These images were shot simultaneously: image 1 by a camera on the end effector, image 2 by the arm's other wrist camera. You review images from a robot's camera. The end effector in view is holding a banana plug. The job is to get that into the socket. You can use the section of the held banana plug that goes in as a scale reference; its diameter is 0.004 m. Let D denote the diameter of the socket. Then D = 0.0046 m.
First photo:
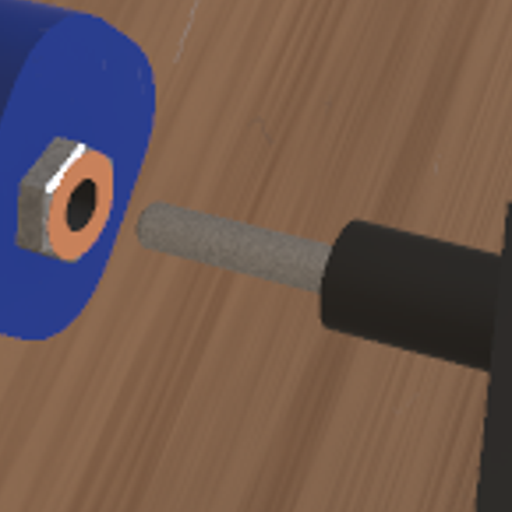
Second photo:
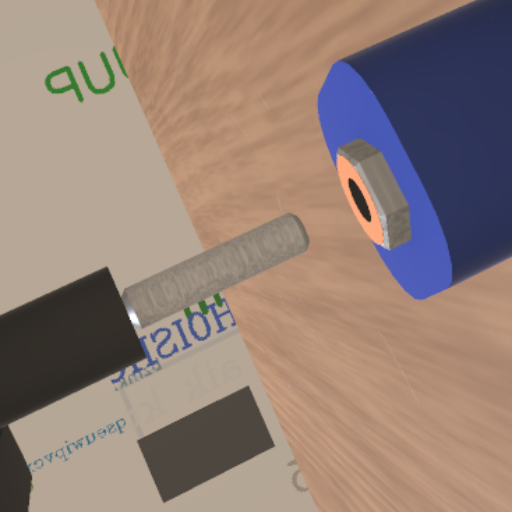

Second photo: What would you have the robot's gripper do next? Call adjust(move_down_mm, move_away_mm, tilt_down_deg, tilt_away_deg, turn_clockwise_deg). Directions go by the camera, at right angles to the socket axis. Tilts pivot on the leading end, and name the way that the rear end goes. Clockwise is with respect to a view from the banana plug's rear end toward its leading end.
adjust(-0.2, 0.1, 0, 0, 0)
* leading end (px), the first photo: (145, 222)
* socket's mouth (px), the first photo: (81, 205)
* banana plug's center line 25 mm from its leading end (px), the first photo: (425, 295)
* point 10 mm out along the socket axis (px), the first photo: (187, 232)
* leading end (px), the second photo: (302, 229)
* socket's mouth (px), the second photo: (359, 199)
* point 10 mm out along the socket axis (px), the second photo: (266, 243)
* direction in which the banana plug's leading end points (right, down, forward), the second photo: [0.90, -0.39, 0.20]
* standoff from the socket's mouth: 6.3 mm
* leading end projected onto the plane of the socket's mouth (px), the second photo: (361, 201)
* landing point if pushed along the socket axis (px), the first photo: (79, 205)
